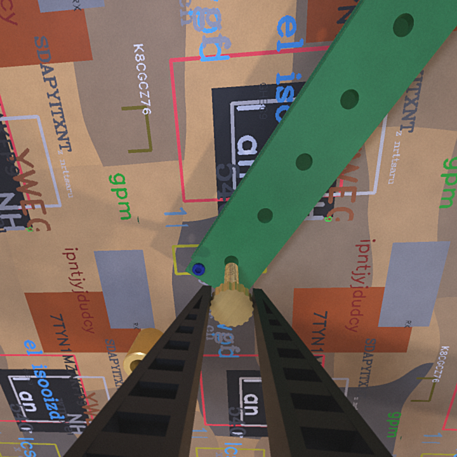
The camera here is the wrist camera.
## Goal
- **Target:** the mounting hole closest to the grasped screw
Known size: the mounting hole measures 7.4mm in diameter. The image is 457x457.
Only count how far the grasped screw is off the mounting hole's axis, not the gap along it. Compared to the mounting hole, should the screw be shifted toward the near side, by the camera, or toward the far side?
Toward the far side, 2.0 mm.
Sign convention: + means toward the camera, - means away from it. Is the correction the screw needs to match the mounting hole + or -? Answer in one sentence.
The correction is -.
